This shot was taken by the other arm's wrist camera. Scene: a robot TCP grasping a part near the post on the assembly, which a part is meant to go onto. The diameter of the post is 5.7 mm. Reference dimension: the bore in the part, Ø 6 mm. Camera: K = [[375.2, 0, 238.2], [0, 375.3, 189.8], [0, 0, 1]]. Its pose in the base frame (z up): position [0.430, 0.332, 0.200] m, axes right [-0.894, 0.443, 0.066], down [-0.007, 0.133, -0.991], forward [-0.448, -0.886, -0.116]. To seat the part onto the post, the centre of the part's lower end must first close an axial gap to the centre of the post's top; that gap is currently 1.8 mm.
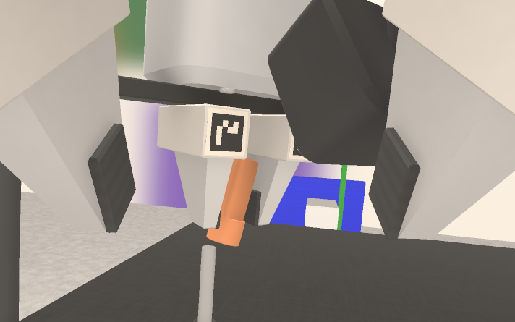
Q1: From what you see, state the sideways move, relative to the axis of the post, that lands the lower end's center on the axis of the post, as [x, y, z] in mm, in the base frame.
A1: [6.3, 0.9, 0.0]
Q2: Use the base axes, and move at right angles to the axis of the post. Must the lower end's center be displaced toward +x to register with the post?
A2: Yes
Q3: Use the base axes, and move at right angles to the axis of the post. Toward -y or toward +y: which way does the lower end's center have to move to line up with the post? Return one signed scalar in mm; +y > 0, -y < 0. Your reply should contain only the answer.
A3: 0.9
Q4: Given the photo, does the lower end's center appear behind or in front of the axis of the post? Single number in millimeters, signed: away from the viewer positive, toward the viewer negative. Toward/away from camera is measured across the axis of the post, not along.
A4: 3.4
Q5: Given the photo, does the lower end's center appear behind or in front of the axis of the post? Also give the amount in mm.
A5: Behind, 3.4 mm
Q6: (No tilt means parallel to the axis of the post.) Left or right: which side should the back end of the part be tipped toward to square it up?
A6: Left
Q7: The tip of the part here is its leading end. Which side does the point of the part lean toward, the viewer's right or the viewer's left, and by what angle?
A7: The viewer's left, 12°
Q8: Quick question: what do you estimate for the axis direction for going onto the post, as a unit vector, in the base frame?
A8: [0.00, 0.00, -1.00]
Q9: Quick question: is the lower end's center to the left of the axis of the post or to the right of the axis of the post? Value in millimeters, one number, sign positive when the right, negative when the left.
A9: 5.4
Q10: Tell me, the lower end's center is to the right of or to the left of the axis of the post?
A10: Right
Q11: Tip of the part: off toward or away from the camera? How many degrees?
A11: Toward, 7°
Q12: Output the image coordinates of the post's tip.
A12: [208, 247]
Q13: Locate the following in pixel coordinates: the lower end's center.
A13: [222, 241]
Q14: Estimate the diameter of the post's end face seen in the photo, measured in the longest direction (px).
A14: 14 px
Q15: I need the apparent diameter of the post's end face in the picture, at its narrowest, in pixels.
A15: 4 px
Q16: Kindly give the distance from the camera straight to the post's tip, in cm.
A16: 15.4 cm
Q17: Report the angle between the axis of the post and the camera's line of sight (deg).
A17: 74 deg
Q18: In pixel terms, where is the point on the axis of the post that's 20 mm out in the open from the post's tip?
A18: [211, 198]
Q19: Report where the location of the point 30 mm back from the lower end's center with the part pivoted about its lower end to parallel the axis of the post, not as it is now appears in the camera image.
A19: [226, 169]
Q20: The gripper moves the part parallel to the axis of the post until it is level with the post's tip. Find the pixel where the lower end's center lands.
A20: [222, 245]
